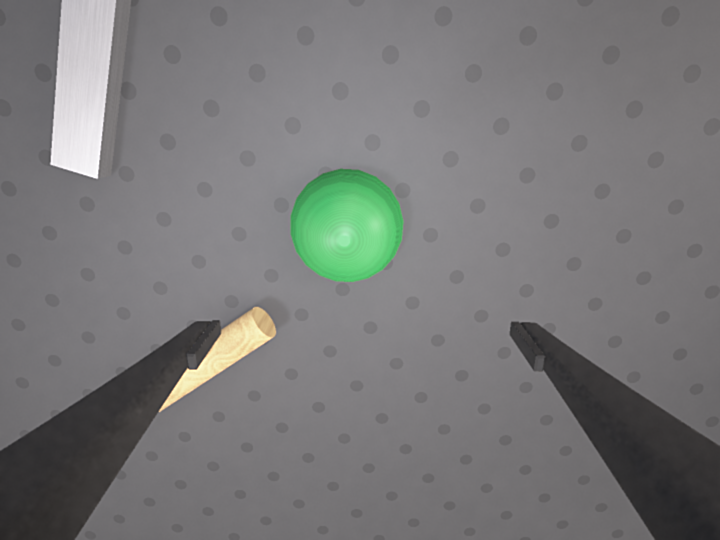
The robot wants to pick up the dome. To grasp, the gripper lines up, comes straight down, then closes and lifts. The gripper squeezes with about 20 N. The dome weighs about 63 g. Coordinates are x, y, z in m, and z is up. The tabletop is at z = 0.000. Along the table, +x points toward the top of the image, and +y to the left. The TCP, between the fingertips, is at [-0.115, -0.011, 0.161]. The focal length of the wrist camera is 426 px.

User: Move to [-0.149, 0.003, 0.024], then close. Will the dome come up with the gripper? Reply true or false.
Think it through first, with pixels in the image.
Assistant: Open fingertips: [275, 274] and [411, 275]
Their height above the table: 0.024 m
Way in: clear.
The fingers overlap it by 0.004 m from their tips.
They meet a corner or a slope.
That's too steep for friction to hold.
Answer: false

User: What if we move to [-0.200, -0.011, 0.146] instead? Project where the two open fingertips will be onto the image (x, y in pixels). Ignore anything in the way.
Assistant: [256, 502] and [472, 504]
